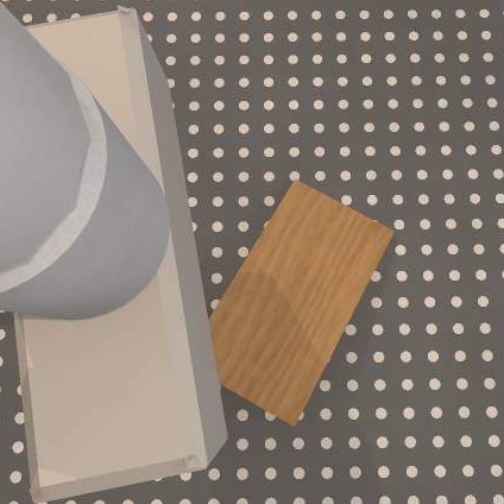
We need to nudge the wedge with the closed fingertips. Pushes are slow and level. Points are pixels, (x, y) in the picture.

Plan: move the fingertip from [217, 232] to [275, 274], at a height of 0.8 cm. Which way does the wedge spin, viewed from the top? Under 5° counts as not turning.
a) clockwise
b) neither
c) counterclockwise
a
